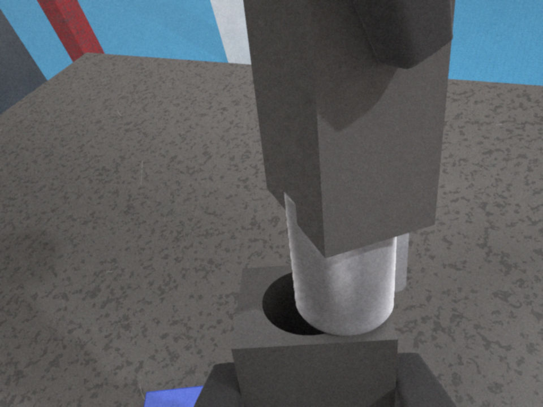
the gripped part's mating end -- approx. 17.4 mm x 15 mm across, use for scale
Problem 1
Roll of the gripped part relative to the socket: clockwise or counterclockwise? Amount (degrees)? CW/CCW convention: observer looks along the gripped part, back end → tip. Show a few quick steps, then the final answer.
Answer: Across its tip, its midline runs from (294, 317) to (389, 285)
Matched to the socket, that would run from (290, 304) to (397, 297)
So it's rolled about 21° counterclockwise
So: Counterclockwise, 21 deg
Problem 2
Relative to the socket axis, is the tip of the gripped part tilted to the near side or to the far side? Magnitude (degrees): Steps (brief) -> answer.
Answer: If it were straight, the gripped part would be seen about 48° from end-on
It's seen about 48° from end-on
Its back end leans 48 - 48 = 0°
So: 0 deg
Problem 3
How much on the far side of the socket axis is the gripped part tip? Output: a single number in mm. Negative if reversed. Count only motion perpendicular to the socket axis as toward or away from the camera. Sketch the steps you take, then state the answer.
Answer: Tip at (343, 300), socket at (309, 299)
Gap along the axis ≈ 0.2 mm
Pushed straight in, it lands at (343, 301)
Its miss has a component of 3.5 px to the near side
Scale that way ≈ 4.39 px/mm
Offset = 3.5 / 4.39 = 0.8 mm
So: -0.8
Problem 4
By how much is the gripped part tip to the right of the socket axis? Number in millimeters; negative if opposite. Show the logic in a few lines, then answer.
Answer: Tip at (343, 300), socket at (309, 299)
Gap along the axis ≈ 0.2 mm
Pushed straight in, it lands at (343, 301)
Its miss has a component of 34.0 px right
Scale that way ≈ 6.4 px/mm
Offset = 34.0 / 6.4 = 5.3 mm
So: 5.3
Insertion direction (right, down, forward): [0.11, 0.88, 0.46]
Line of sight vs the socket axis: 48 deg
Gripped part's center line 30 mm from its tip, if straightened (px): (337, 112)
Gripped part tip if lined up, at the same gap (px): (309, 298)
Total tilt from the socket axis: 0 deg
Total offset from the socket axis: 5.4 mm
